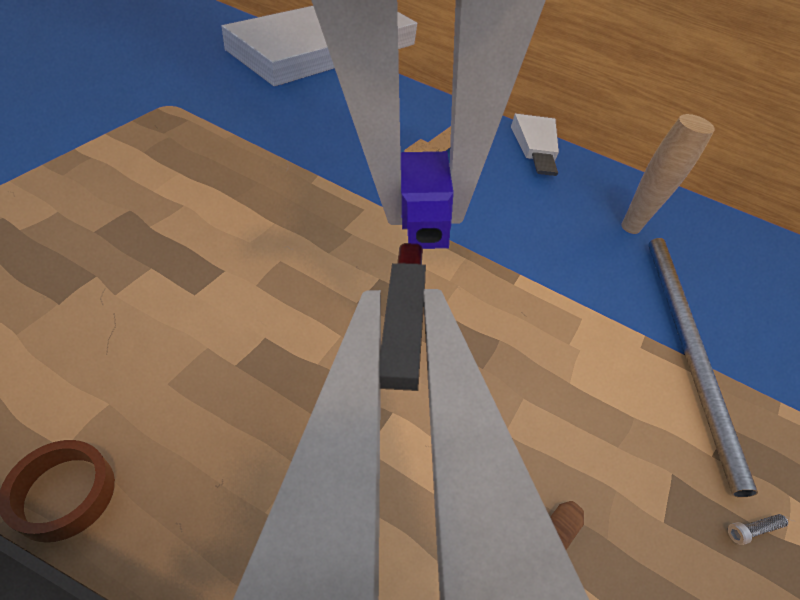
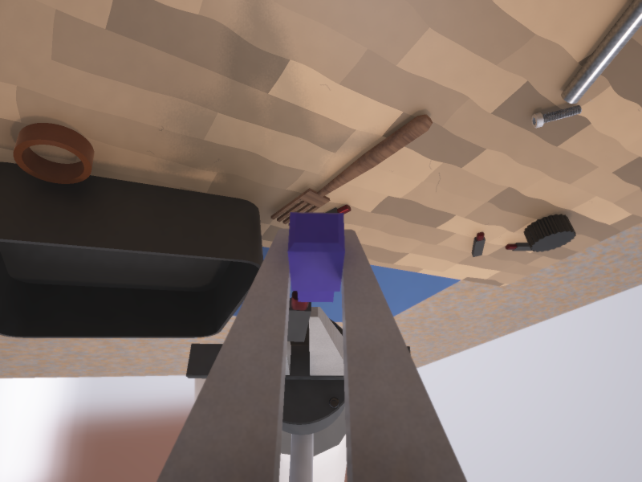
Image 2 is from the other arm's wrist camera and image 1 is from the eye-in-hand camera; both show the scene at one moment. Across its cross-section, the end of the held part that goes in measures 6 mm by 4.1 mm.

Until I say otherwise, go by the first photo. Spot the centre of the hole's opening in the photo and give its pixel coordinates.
[429, 235]
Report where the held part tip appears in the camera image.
[411, 249]
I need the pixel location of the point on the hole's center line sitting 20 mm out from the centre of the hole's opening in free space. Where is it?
[433, 290]
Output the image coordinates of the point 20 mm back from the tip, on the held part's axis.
[405, 308]
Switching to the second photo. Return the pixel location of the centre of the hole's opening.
[315, 289]
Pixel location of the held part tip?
[301, 294]
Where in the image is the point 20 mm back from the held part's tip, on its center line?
[297, 317]
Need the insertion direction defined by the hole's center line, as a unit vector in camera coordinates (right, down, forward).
[0.02, -0.54, -0.84]
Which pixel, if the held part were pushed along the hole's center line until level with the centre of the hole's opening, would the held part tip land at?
[300, 288]
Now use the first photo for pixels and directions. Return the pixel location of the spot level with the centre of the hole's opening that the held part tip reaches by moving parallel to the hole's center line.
[410, 236]
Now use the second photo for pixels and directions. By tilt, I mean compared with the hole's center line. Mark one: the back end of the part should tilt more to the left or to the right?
right
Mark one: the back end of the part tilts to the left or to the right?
left
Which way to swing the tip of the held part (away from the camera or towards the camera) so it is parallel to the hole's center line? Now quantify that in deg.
1° away
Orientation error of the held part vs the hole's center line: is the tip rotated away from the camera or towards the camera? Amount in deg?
1° towards
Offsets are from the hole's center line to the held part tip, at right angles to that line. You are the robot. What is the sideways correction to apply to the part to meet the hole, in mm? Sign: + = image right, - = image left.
+4.8 mm
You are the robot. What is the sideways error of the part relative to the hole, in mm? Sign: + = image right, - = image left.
-4.8 mm
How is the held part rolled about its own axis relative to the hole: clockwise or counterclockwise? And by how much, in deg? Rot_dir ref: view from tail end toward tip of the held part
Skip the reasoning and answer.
0°
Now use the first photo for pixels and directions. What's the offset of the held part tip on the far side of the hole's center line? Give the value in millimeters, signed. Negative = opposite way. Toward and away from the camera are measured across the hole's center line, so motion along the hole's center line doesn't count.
0.0
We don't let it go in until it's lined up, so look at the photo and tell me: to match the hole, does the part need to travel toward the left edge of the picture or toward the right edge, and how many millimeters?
Toward the right edge, 4.8 mm
